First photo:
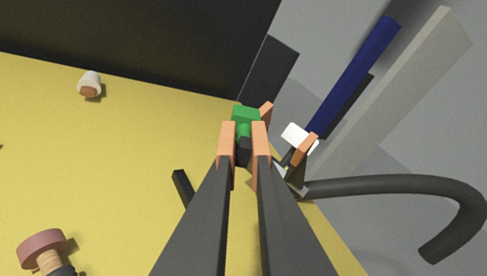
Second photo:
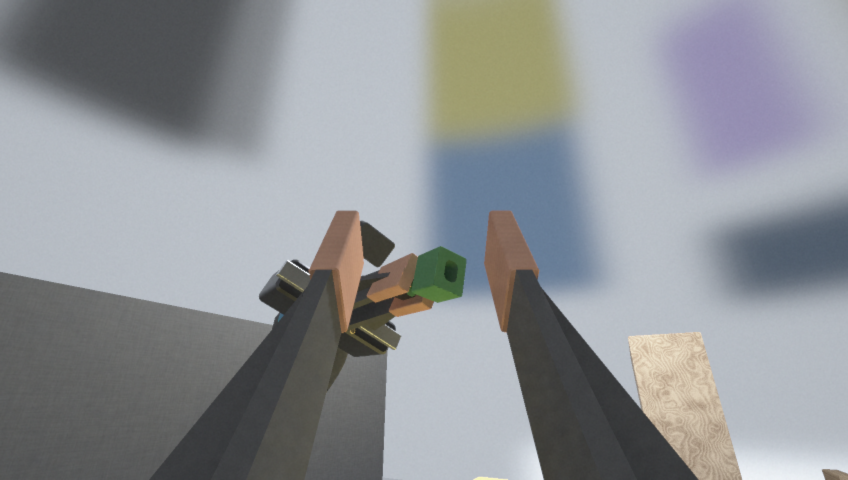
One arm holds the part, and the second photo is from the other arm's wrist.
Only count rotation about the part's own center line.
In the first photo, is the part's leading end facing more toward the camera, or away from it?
Away
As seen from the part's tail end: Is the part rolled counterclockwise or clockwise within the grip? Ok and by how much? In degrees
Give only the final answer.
14° clockwise
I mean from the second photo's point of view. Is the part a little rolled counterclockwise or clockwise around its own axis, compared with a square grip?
Counterclockwise
